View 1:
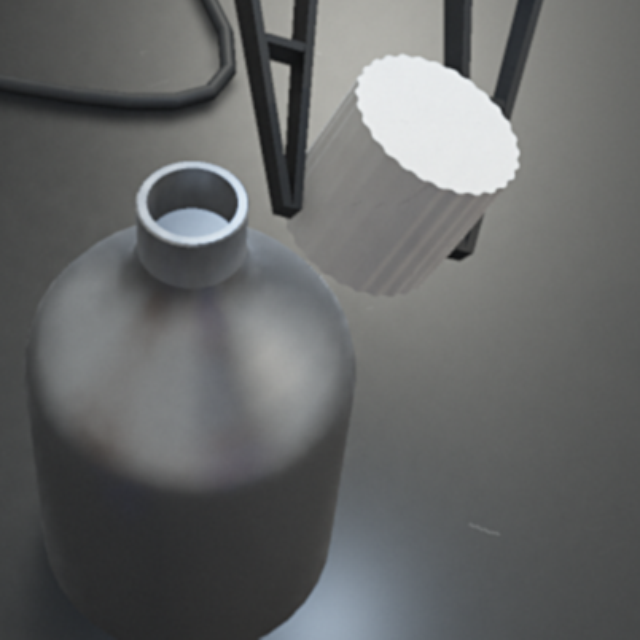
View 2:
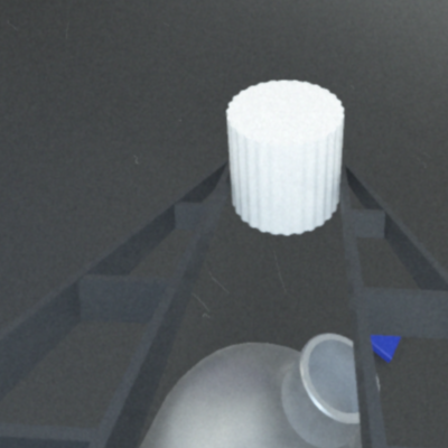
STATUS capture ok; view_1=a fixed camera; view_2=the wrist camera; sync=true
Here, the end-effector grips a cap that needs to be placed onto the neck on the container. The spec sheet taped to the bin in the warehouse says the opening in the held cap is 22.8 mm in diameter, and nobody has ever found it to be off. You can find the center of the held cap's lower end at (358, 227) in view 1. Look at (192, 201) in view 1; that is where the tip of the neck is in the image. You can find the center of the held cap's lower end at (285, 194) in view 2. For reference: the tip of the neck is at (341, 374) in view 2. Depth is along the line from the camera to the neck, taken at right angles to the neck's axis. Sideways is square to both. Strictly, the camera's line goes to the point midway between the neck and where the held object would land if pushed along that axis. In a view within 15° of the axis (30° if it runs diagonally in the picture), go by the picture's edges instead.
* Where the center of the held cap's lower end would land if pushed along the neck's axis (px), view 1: (346, 315)
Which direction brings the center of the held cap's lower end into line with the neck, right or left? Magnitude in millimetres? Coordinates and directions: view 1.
Left, 29.2 mm
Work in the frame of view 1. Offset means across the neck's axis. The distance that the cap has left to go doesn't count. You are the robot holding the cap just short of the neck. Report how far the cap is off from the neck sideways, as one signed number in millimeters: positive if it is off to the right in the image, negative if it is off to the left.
+29.2 mm
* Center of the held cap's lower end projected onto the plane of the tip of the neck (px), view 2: (254, 253)
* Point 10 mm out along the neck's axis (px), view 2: (358, 351)
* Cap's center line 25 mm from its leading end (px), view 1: (434, 128)
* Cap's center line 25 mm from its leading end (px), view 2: (285, 114)
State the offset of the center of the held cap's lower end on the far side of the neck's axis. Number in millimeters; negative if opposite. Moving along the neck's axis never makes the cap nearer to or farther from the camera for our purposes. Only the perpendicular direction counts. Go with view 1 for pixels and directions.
-23.8
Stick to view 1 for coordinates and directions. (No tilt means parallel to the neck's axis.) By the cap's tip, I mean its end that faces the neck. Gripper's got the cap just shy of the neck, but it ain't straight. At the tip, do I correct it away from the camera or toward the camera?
Away
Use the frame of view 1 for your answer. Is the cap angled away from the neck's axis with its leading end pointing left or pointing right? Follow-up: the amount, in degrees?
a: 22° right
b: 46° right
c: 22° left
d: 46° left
c
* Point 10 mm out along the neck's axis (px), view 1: (193, 165)
